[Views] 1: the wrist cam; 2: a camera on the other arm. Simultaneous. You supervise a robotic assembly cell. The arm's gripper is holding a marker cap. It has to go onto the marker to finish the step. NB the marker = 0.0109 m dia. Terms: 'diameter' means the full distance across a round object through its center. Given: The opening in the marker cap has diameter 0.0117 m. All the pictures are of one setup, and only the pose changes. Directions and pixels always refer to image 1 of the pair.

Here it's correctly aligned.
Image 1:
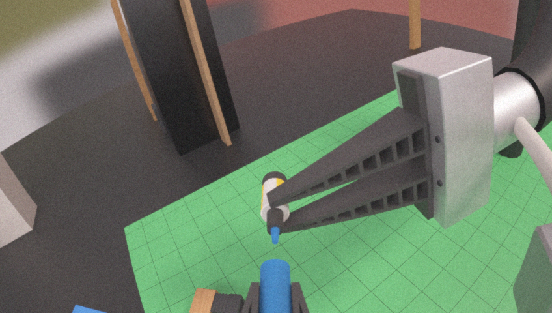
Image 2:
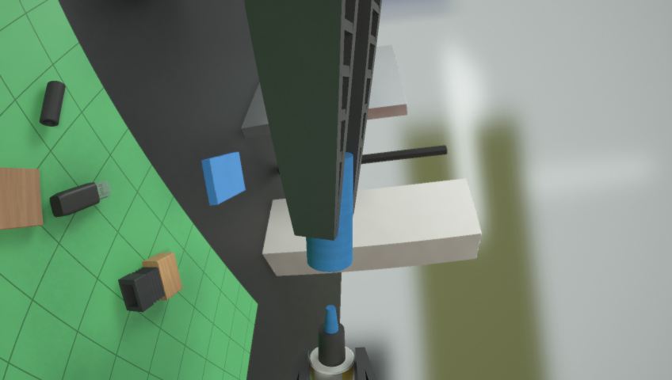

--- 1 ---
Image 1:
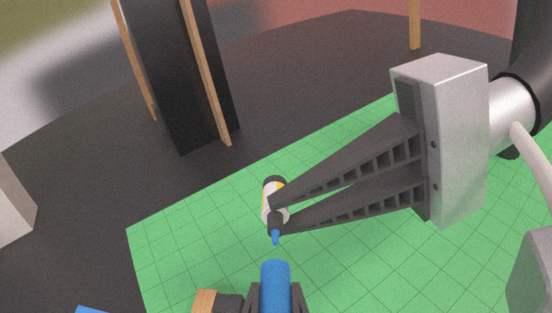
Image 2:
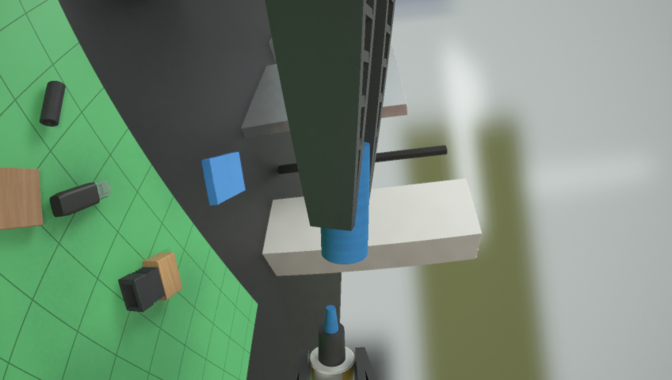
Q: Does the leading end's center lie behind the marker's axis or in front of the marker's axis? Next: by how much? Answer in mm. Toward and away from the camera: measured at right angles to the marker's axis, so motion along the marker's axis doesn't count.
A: in front, 5 mm
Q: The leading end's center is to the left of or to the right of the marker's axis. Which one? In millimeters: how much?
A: 0 mm
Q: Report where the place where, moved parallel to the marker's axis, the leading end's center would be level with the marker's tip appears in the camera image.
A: (275, 237)
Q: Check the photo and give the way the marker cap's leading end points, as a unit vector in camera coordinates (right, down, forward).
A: [0.00, -0.46, 0.89]
